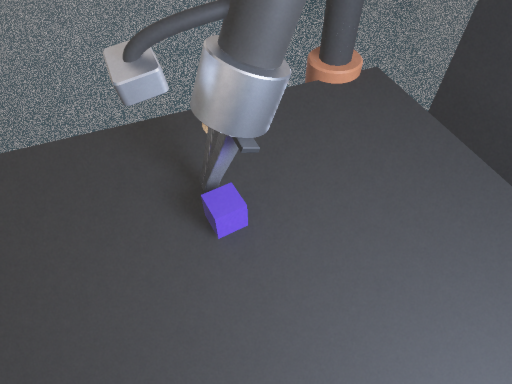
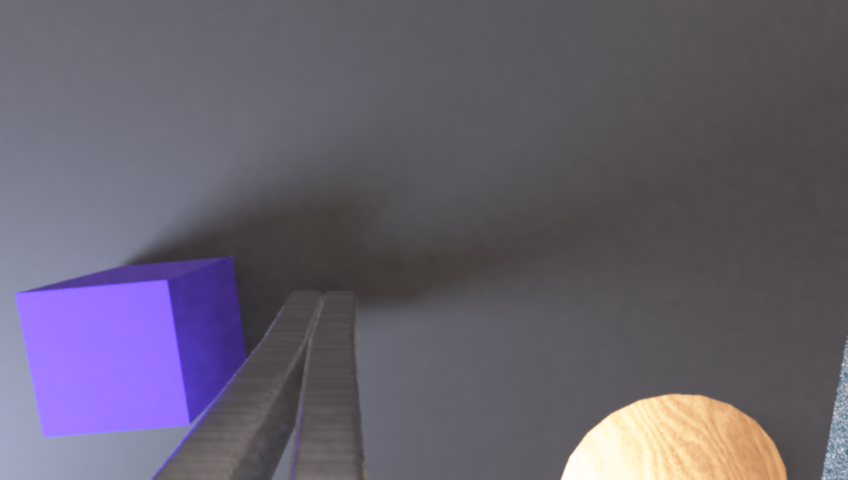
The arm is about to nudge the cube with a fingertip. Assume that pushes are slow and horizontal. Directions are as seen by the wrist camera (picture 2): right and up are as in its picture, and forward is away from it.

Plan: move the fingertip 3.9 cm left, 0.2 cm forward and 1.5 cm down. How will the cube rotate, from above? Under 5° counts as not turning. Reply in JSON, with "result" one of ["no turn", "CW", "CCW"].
{"result": "CW"}
